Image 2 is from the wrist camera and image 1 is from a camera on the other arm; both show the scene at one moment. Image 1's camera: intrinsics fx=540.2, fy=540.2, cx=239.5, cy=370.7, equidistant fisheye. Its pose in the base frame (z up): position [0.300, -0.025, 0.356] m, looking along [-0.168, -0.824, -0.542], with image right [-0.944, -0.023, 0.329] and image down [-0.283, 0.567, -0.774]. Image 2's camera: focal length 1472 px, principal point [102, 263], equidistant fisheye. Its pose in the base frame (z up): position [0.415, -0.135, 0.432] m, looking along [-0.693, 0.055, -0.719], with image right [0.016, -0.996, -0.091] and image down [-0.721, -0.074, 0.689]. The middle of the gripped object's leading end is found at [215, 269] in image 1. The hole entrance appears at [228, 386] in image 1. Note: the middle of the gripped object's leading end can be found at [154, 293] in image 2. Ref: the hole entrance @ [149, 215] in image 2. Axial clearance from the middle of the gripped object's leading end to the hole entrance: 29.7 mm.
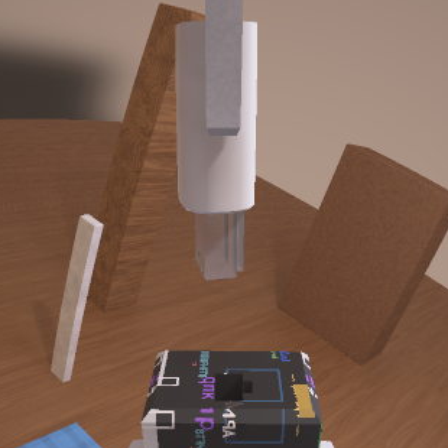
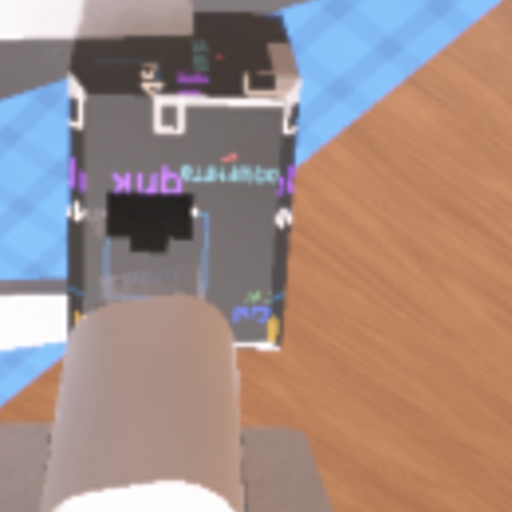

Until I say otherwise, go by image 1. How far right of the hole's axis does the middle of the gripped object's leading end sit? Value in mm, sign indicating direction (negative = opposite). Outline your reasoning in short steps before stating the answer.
Leading end at [215, 269], hole at [228, 386]
Gap along the axis ≈ 29.7 mm
Pushed straight in, it lands at [216, 385]
Its miss has a component of 11.9 px left
Scale that way ≈ 4.15 px/mm
Offset = 11.9 / 4.15 = 2.9 mm
=> -2.9
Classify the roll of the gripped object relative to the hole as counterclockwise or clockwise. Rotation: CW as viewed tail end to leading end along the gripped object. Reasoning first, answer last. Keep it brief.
Across its leading end, its midline runs from [195, 271] to [235, 268]
Matched to the hole, that would run from [195, 269] to [236, 269]
So it's rolled about 13° counterclockwise
=> counterclockwise
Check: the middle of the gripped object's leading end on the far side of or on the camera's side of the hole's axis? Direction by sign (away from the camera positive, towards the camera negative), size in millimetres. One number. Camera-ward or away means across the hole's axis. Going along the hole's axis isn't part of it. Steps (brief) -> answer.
Image 1: leading end at [215, 269], hole at [228, 386]
Image 2: leading end at [154, 293], hole at [149, 215]
Let g be the gap along the axis, d the offset away from image 1's camera, and s the offset to the right in image 1
s ≈ -2.9 mm
In image 1 it looks 25.1 mm out along the axis: 0.83 g + 0.55 d + 0.01 s = 25.1
In image 2 it looks 0.7 mm across the axis (right is positive): 1.0 d + 0.01 s = 0.7
Solving: g = 29.8 mm, d = 0.7 mm
=> 0.7
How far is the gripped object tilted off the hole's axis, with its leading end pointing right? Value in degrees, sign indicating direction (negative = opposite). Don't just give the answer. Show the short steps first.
Leading end at [215, 269]
20 mm back along its center line: [215, 179]
If it were straight, that would be at [215, 178]
The difference has a component of 0.3 px left
At about 4.97 px/mm, that's 0.3 / 4.97 = 0.1 mm
Its tail end leans asin(0.1 / 20) = 0° that way
=> 0
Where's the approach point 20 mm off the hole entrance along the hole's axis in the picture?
[228, 311]
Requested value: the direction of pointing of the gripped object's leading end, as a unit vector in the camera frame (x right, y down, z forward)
[-0.01, 0.84, 0.54]
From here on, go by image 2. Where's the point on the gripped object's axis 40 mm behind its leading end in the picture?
[144, 481]
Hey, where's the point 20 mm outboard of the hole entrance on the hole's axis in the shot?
[148, 279]
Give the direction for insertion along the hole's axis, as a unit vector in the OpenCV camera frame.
[0.04, -0.43, 0.90]
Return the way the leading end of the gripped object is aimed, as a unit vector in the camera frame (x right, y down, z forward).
[0.05, -0.43, 0.90]
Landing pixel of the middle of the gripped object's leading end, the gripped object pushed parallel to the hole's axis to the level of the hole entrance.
[155, 196]
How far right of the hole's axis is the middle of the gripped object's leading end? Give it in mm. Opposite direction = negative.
0.7
